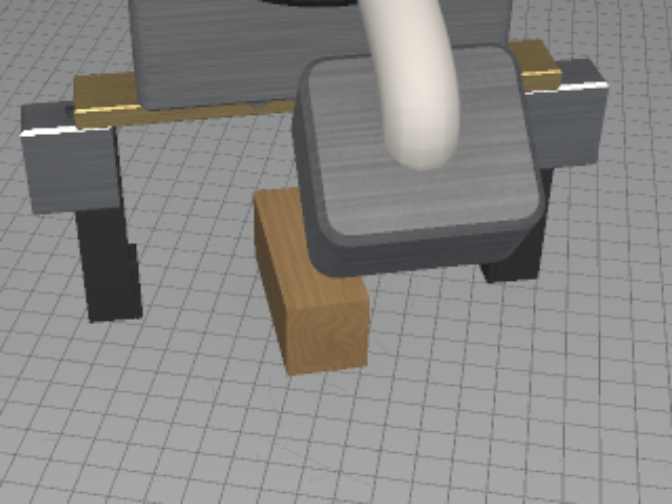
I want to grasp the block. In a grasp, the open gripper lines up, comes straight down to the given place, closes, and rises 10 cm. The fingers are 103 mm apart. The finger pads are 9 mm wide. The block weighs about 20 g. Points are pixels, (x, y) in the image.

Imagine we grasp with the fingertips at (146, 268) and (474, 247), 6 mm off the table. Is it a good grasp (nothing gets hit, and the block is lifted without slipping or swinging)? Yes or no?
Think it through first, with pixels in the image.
Way in: clear.
The fingers overlap it by 18 mm from their tips.
Width at the pads: 23 mm
Once gripped, the pads press on it head-on.
Weight: about 20 g
Center of mass: (308, 275), 17 mm horizontally from the middle of where it's gripped
The pads can hold that.
Answer: Yes
